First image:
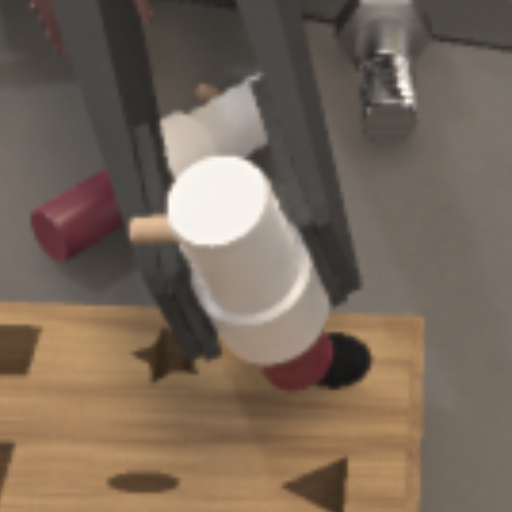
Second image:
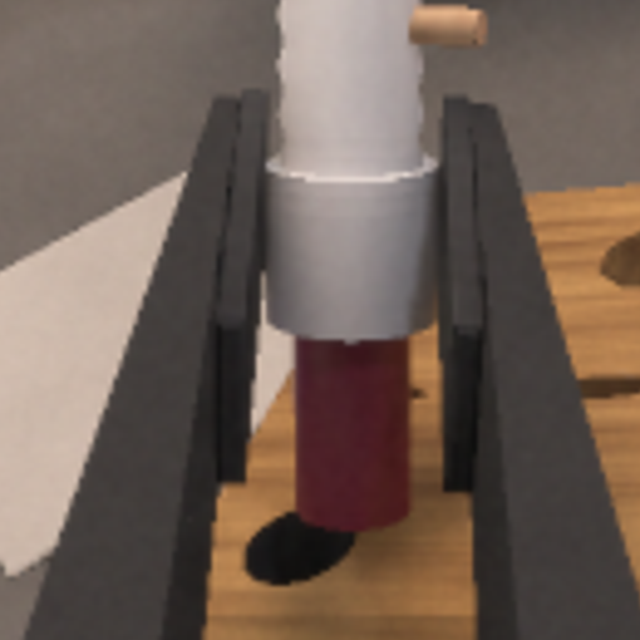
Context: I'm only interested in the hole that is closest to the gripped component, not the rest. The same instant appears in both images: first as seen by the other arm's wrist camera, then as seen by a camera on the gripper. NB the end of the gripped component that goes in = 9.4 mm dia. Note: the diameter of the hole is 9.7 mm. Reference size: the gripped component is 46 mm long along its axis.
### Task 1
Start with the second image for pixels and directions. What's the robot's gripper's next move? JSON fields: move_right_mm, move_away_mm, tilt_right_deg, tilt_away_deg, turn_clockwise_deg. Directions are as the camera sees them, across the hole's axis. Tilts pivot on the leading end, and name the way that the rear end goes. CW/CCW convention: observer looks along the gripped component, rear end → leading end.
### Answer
{"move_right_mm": -5.0, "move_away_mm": 1.3, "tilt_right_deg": -19, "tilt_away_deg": -13, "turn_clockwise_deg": 0}
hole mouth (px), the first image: (335,360)
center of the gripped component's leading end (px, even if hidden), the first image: (297,357)
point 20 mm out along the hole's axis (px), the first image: (338,251)
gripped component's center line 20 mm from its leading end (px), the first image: (266,297)
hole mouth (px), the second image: (299,545)
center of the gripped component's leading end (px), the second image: (353,510)
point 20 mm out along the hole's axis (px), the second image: (224,341)
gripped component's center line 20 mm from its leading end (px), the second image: (352,267)
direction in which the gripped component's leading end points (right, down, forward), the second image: [0.01, 0.99, 0.11]
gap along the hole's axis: 2.1 mm
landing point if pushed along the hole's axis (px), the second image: (360,531)
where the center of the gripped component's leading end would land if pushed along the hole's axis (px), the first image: (296,368)
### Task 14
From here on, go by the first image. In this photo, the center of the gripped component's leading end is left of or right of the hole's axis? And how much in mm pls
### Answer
5.0 mm left
